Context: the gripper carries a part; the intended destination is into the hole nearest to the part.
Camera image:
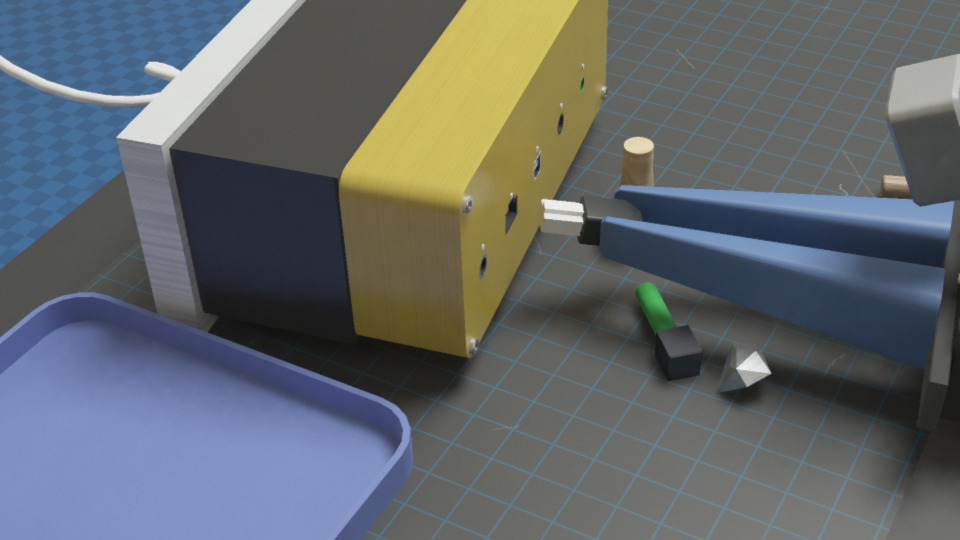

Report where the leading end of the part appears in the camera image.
(541, 215)

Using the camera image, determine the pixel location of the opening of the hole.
(511, 214)

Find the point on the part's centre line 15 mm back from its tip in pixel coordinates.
(579, 219)

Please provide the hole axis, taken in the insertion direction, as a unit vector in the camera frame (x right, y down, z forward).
[-0.94, -0.18, 0.27]

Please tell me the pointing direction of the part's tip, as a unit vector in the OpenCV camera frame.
[-0.98, -0.10, -0.17]

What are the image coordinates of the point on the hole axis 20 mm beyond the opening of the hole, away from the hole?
(562, 223)

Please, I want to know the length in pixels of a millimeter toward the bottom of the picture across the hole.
2.7

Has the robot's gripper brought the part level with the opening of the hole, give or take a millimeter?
no

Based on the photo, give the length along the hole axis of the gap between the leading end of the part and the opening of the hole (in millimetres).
11 mm

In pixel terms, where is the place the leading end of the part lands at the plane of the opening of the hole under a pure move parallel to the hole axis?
(514, 210)

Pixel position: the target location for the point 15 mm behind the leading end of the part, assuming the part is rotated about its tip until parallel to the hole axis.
(579, 222)

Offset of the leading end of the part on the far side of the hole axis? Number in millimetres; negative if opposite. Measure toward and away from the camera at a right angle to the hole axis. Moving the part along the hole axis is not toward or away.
3

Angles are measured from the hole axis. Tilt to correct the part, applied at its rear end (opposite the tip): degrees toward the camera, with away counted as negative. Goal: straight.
26°

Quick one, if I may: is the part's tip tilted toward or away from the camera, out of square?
Toward

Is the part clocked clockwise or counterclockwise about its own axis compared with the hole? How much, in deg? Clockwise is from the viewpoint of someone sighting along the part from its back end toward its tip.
0°

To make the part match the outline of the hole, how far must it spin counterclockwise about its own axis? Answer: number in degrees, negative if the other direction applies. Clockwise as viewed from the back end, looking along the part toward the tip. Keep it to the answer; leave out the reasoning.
0
